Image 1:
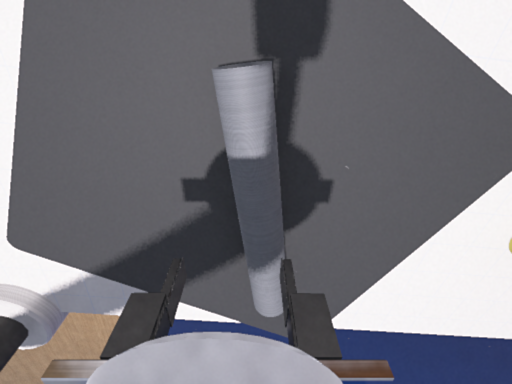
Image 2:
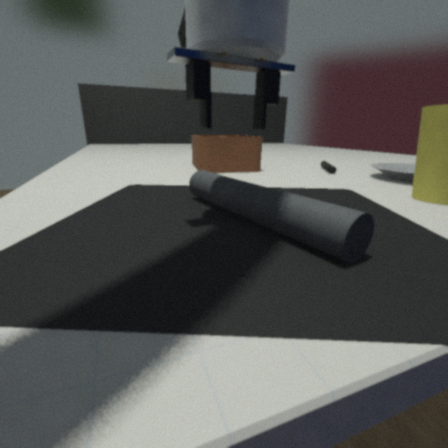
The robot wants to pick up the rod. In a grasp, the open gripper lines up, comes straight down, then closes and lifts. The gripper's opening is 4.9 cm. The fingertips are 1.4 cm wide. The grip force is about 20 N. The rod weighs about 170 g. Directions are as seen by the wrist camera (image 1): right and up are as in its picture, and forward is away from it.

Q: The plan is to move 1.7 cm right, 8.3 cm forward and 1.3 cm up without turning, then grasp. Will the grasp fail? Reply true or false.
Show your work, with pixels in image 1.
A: Open fingertips: [232, 222] and [290, 222]
Their height above the table: 0.5 cm
Way in: clear.
The fingers overlap it by 2.9 cm from their tips.
Width at the pads: 3.5 cm
Once gripped, the pads press on it about 5° from head-on.
Weight: about 170 g
Center of mass: [260, 215], 1.6 cm horizontally from the middle of where it's gripped
The pads can hold that.
Answer: false

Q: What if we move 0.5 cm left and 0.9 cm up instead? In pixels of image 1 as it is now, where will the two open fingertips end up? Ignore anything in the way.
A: [175, 249] and [269, 249]

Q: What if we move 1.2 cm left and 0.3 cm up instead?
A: [162, 260] and [256, 260]
